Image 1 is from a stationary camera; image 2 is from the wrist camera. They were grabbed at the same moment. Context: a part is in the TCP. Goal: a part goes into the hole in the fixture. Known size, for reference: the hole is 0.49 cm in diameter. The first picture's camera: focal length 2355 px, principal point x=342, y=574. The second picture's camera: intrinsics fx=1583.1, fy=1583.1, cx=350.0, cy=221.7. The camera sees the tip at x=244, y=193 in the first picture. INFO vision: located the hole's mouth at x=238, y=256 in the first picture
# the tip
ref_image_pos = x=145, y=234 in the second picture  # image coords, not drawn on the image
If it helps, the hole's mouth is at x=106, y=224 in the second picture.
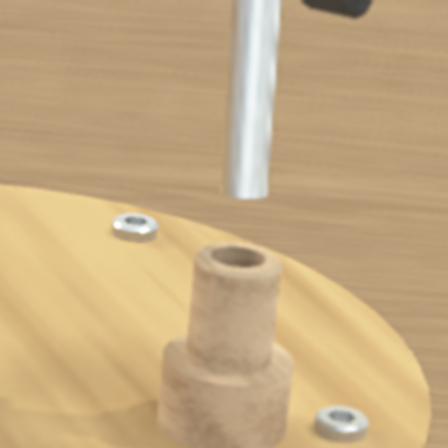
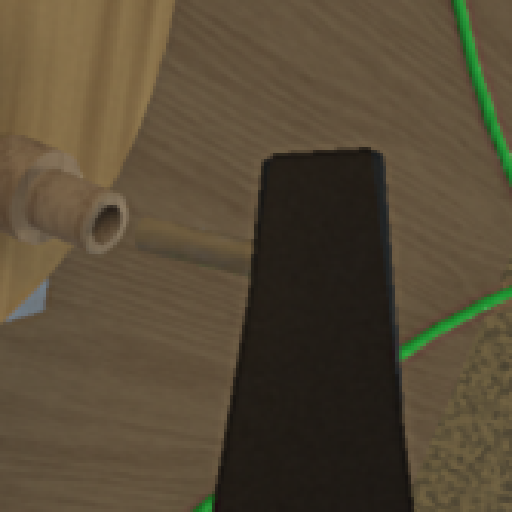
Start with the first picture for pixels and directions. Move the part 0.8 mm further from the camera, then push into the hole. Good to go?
Not yet. That move goes the wrong way. Tilt the part's back end 8° nearer to the camera, pivoting on its tip. Move the part 0.8 mm nearer to the camera. Then slide it straight in.
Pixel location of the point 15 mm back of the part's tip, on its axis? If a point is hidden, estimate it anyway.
x=255, y=16
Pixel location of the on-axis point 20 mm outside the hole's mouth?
x=260, y=32
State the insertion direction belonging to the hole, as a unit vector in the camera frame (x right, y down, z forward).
[-0.11, 0.87, 0.49]
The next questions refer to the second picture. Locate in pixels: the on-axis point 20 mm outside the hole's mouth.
x=241, y=283
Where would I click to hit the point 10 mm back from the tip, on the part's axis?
x=216, y=250
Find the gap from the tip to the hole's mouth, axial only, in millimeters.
5.6 mm
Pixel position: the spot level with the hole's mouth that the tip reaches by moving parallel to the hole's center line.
x=109, y=218
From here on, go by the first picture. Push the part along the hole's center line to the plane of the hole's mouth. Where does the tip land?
x=238, y=253
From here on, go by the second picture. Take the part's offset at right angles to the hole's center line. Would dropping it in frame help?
Yes
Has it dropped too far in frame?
No
